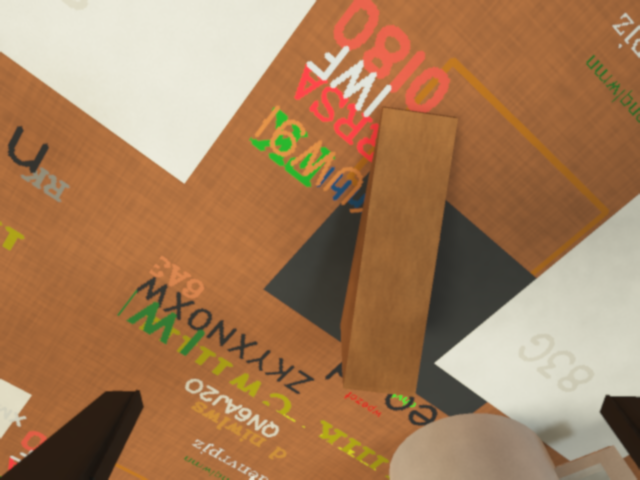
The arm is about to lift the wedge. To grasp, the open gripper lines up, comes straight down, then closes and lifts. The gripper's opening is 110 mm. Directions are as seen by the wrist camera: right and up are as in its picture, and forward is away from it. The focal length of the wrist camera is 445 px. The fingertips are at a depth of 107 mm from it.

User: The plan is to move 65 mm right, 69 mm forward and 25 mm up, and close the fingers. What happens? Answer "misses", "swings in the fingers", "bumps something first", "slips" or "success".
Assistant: bumps something first
